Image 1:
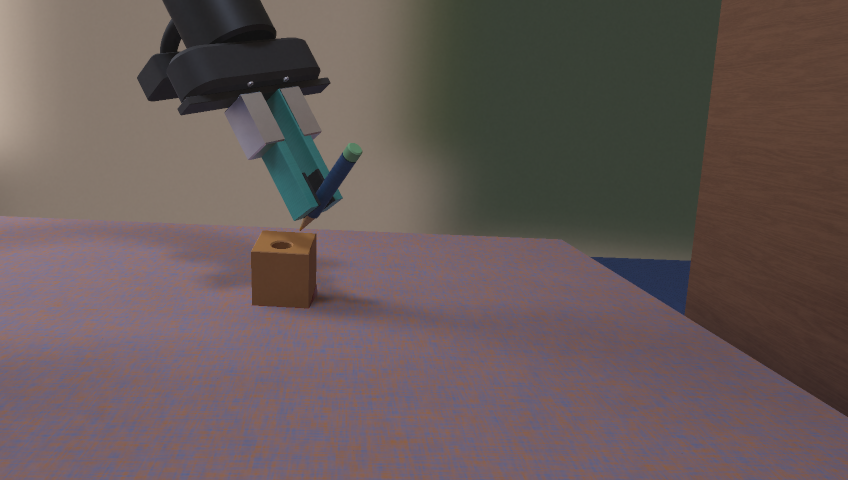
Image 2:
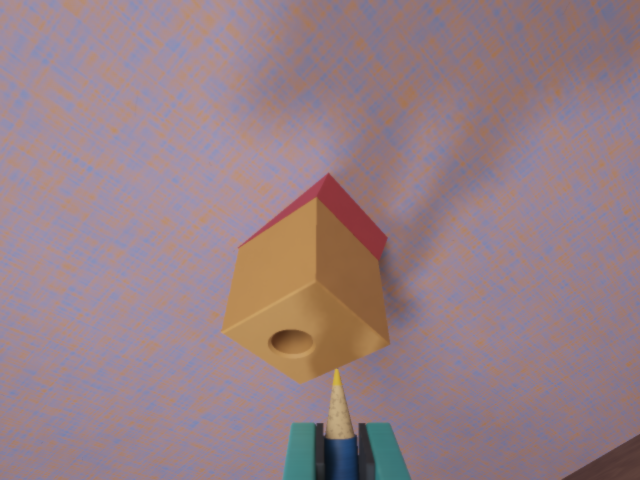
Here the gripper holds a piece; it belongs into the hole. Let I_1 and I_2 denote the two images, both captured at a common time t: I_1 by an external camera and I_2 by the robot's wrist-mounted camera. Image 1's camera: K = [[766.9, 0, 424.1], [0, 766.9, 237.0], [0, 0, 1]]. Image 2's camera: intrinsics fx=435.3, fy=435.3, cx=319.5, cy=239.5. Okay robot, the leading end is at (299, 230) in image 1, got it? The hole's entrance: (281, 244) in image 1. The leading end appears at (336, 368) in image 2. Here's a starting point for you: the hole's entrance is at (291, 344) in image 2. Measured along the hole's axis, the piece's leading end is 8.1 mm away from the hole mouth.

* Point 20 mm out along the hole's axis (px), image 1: (281, 219)
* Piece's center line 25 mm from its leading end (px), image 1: (313, 209)
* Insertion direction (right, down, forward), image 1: [-0.06, 0.93, 0.37]
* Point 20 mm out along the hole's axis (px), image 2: (288, 396)
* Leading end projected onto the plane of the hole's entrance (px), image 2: (336, 349)
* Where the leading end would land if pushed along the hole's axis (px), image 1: (299, 240)

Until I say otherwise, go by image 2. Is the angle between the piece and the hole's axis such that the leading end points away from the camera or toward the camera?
Toward

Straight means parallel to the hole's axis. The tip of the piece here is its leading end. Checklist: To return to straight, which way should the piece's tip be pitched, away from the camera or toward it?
The tip should be pitched 35° away from the camera.

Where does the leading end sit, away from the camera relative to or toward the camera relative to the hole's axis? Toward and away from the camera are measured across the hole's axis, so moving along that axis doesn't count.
Away

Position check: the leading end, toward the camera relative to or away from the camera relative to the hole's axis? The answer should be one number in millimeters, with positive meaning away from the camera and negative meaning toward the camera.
2.6

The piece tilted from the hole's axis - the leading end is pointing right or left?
Left
